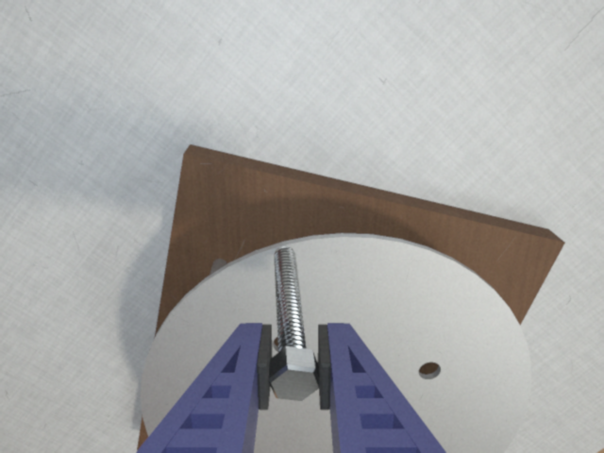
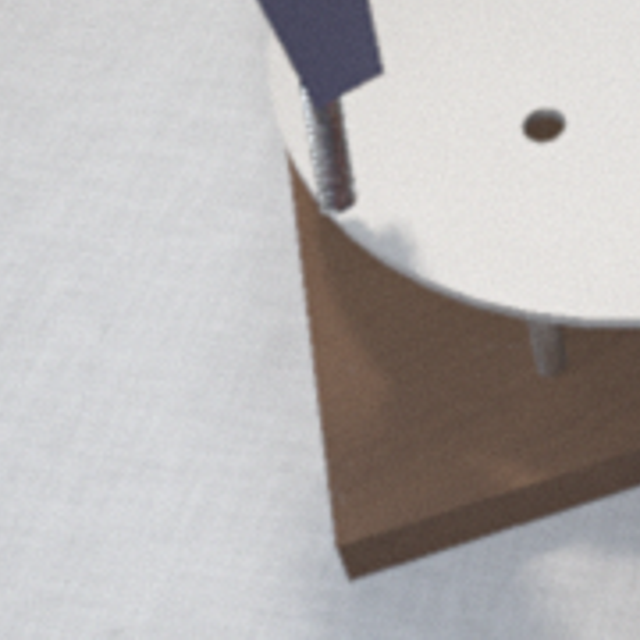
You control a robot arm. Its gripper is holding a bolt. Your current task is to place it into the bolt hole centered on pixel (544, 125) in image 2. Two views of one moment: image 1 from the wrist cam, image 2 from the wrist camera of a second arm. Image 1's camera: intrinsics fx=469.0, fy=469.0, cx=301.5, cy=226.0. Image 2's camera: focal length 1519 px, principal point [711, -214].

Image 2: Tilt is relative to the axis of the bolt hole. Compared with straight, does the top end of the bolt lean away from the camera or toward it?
away

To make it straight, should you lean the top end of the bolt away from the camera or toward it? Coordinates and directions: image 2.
toward

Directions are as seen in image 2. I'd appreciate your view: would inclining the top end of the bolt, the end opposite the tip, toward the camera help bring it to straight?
Yes

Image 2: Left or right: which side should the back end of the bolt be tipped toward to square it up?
Left

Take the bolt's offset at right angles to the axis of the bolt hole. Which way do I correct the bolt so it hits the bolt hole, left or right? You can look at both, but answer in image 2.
right

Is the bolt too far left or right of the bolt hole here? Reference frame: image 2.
left

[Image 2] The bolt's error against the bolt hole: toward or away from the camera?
Toward
